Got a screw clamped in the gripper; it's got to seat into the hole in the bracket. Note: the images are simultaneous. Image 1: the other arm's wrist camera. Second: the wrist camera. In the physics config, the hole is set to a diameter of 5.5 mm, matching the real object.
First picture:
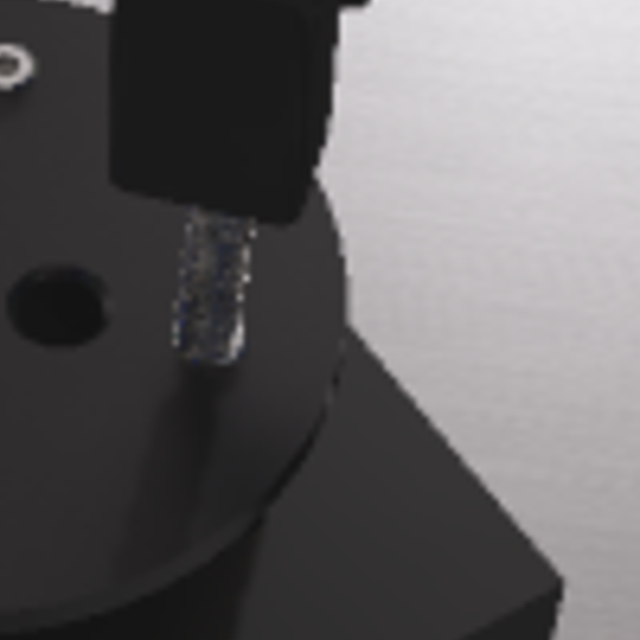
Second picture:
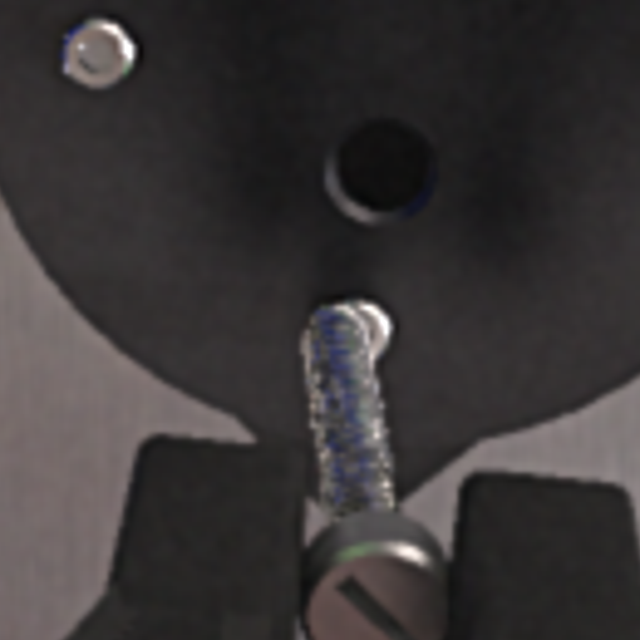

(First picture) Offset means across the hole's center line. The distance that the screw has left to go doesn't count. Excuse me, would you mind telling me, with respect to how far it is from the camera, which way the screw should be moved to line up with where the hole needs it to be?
Farther from the camera
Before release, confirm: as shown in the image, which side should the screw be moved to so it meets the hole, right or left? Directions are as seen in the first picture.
Left
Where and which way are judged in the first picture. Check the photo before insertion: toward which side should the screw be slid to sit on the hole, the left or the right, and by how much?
The left, 9.0 mm
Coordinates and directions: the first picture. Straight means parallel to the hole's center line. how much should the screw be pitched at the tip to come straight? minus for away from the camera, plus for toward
-5°
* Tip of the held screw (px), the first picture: (204, 342)
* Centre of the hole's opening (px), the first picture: (60, 306)
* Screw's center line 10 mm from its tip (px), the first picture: (218, 234)
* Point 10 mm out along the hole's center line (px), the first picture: (60, 209)
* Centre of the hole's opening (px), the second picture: (381, 171)
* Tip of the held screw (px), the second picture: (334, 333)
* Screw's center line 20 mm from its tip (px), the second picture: (358, 489)
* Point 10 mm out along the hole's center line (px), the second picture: (380, 227)
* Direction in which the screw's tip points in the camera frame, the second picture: [-0.06, -0.35, 0.94]
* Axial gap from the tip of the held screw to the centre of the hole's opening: 2.2 mm
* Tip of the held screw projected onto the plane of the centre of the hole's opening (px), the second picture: (335, 320)
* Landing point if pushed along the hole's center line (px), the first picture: (202, 363)
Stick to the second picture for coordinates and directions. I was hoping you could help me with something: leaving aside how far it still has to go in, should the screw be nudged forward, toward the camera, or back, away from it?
forward
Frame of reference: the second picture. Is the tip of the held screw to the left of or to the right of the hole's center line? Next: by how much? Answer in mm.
Left, 2.3 mm
